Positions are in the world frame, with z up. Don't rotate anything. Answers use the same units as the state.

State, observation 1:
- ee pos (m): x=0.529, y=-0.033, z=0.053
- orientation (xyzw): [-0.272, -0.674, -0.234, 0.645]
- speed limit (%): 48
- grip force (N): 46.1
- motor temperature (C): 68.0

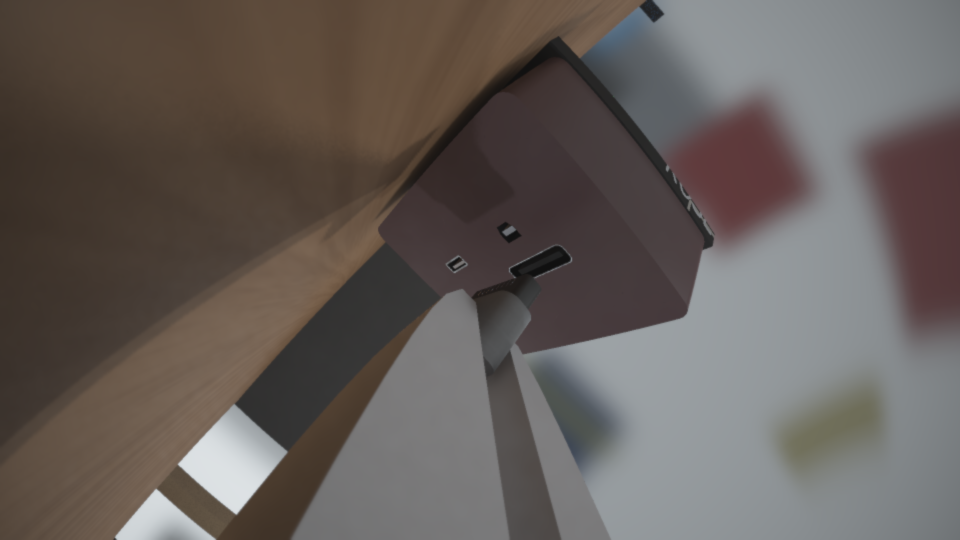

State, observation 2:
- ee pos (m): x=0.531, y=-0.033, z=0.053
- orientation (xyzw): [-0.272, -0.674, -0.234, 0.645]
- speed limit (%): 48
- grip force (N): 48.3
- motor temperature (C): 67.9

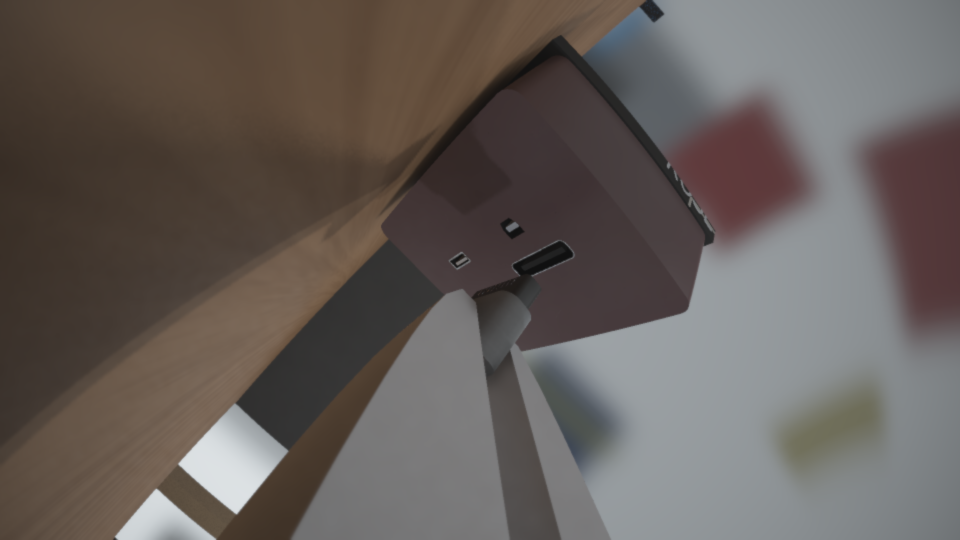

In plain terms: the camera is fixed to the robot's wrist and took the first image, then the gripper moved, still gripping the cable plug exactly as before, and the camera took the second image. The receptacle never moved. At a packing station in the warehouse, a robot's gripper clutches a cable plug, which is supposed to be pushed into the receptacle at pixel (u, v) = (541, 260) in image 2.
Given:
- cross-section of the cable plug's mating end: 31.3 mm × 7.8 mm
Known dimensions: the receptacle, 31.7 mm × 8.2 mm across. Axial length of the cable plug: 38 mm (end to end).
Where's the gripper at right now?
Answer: x=0.531, y=-0.033, z=0.053
